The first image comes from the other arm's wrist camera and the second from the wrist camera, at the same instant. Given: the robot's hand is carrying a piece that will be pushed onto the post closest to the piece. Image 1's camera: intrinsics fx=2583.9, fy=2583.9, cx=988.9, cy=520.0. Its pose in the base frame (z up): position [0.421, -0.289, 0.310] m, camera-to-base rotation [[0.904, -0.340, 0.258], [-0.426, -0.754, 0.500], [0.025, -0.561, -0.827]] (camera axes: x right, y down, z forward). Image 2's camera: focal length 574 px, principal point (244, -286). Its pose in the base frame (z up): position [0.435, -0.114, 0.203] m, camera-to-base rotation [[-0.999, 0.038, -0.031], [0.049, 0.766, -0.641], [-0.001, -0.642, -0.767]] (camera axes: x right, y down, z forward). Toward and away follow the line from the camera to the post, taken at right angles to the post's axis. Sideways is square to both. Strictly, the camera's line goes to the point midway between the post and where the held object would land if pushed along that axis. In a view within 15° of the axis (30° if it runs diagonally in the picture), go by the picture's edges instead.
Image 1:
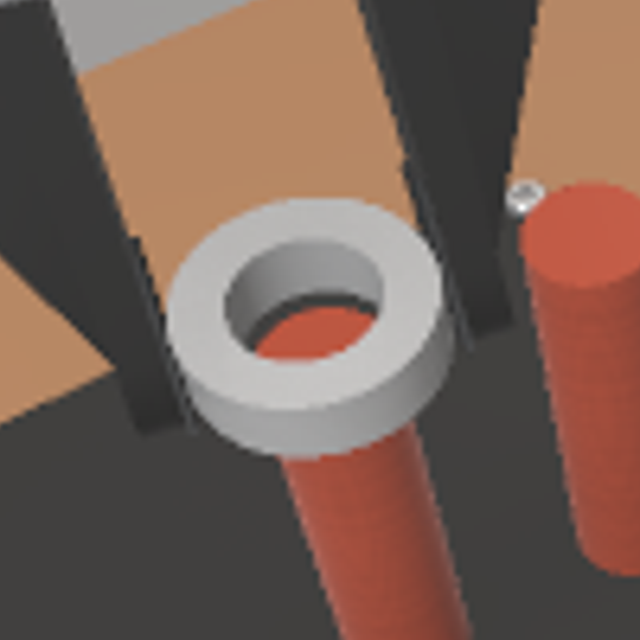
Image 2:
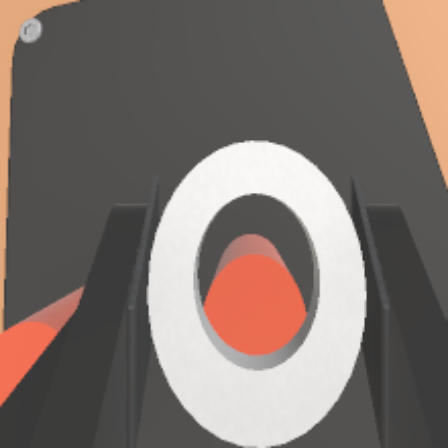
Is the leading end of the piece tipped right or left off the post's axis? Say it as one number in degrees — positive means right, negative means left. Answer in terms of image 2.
0.1
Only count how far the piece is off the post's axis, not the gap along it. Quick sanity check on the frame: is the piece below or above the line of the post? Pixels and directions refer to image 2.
Above
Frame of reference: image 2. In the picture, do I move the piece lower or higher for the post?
Move it lower in the picture.
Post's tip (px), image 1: (323, 362)
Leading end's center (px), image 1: (320, 350)
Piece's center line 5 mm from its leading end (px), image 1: (311, 321)
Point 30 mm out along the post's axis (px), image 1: (268, 183)
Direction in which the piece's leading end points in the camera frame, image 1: [-0.03, 0.56, 0.83]
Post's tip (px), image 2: (254, 327)
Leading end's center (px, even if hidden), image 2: (255, 269)
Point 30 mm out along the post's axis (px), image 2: (257, 375)
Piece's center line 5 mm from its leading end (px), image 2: (256, 272)
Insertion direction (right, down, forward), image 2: [0.00, 0.64, 0.77]
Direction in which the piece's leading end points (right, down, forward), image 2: [0.00, 0.64, 0.77]
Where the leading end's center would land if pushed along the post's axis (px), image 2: (254, 262)
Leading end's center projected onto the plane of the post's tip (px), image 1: (338, 409)
